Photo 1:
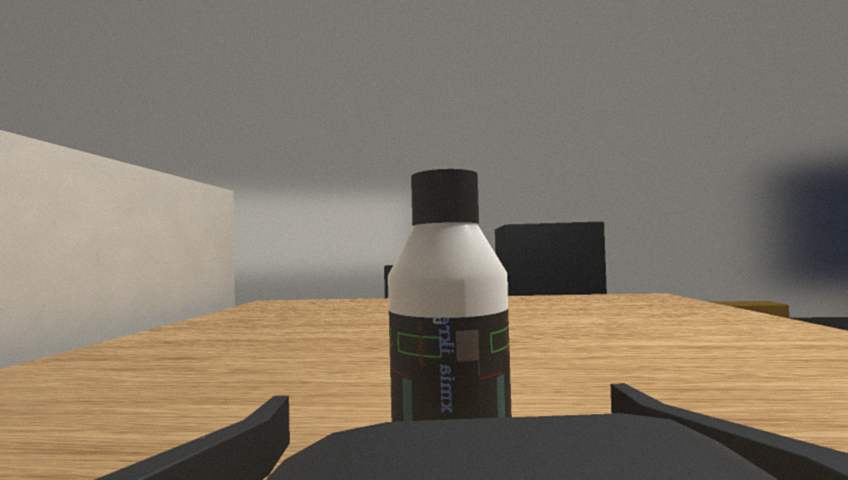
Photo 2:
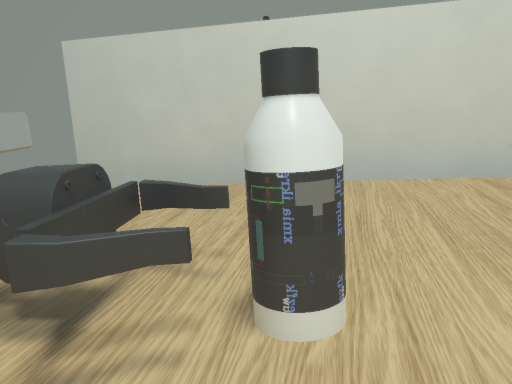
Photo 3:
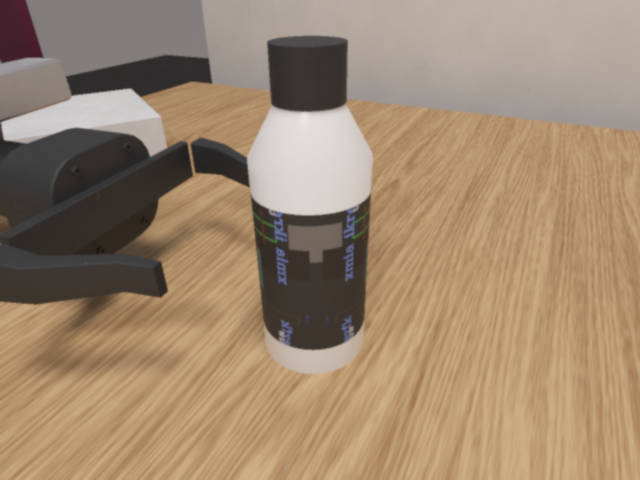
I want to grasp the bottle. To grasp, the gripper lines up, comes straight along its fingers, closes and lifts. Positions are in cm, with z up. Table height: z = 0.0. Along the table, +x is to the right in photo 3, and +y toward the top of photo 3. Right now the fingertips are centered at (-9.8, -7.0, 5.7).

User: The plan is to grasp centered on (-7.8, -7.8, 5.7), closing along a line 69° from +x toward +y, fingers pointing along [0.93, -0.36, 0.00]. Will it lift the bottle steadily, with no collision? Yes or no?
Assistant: No
